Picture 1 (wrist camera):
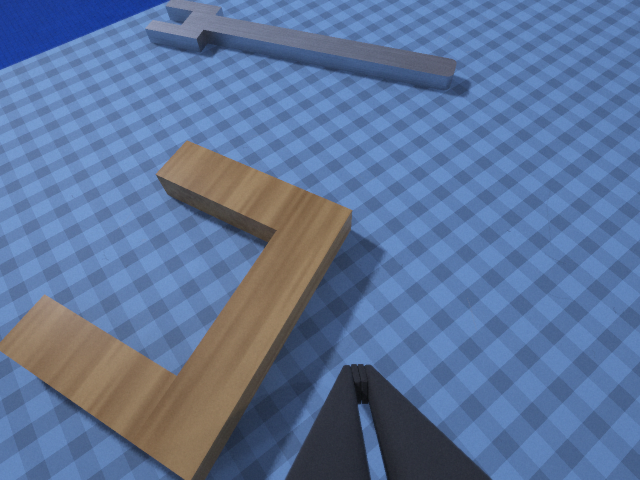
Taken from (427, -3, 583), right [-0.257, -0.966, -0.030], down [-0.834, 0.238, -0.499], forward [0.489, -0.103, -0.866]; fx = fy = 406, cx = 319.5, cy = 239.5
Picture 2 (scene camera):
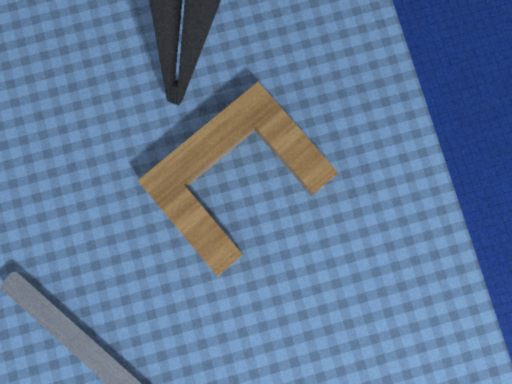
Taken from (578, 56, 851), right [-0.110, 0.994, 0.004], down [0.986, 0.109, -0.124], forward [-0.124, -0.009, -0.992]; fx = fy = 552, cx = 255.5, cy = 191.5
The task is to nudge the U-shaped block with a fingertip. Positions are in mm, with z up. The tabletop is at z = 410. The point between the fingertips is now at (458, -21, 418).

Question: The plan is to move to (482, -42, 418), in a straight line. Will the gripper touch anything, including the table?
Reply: No
